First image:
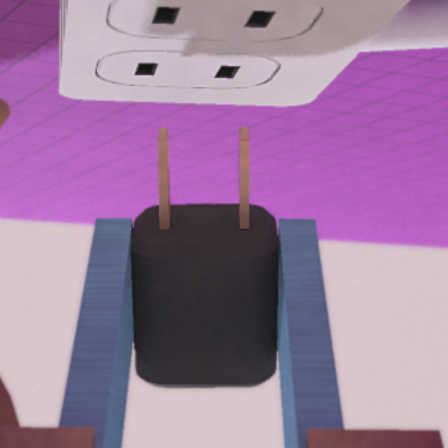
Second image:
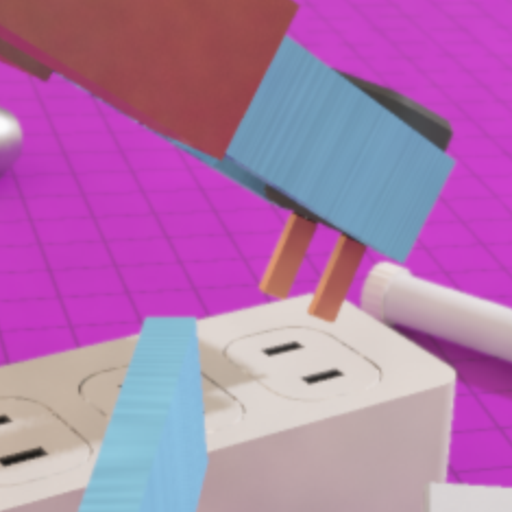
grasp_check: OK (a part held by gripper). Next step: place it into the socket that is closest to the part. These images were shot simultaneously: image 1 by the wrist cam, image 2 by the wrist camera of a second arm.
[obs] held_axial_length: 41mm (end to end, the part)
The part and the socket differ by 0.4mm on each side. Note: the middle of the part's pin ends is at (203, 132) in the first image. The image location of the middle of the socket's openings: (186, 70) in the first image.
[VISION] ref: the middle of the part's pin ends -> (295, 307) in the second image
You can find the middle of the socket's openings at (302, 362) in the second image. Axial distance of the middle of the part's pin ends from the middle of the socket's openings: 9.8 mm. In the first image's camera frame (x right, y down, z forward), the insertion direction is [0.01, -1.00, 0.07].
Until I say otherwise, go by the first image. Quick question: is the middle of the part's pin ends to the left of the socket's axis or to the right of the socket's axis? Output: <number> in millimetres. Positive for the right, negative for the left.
2.7

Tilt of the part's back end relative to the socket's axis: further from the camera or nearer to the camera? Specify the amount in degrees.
30 degrees further

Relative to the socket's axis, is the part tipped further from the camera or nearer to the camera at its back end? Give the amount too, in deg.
30 degrees further

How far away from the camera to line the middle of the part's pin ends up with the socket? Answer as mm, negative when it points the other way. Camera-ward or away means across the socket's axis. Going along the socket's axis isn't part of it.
-0.2

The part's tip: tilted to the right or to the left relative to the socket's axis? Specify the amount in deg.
1 degree left

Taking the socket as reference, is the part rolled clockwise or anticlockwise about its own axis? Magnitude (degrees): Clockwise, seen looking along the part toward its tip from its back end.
8 degrees anticlockwise

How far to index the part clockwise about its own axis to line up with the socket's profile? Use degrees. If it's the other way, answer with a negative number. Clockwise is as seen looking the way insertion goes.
8
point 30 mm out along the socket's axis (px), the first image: (185, 261)
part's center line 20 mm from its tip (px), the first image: (204, 250)
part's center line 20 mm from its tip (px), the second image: (340, 203)
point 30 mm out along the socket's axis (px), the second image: (310, 205)
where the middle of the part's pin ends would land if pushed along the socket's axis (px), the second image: (293, 356)
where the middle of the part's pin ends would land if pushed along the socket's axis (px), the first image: (204, 71)

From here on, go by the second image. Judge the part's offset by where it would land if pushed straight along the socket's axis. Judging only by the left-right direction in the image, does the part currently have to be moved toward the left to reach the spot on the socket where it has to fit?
No

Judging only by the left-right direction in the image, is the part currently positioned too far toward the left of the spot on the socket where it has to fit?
Yes
